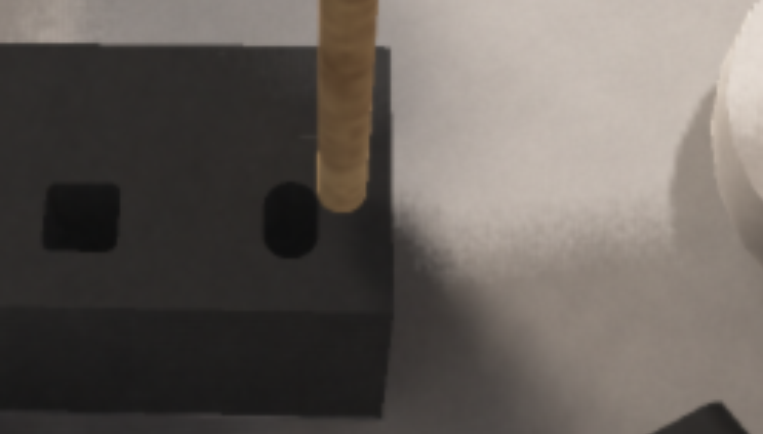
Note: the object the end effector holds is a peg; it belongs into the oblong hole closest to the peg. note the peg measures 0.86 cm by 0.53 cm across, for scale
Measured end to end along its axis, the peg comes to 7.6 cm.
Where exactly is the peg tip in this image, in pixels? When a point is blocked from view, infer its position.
(341, 179)
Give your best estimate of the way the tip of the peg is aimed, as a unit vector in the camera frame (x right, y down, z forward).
[0.03, 0.50, 0.87]
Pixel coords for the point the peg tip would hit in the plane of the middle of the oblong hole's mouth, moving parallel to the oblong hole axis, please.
(341, 190)
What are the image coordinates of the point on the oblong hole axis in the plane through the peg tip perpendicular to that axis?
(290, 209)
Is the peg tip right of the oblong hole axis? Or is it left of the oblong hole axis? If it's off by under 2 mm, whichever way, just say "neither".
Right
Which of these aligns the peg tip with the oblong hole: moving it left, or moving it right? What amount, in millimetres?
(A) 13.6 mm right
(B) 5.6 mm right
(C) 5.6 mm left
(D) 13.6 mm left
C
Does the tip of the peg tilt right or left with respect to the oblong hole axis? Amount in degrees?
0.0°
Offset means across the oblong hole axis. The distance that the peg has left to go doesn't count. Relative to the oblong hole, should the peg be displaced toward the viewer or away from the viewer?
Toward the viewer
